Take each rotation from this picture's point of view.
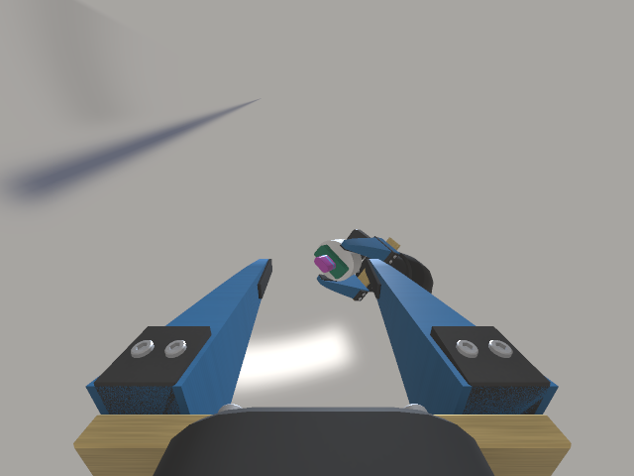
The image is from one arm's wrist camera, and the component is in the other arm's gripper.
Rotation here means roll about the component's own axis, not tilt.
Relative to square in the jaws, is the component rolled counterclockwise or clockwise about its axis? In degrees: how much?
7° clockwise
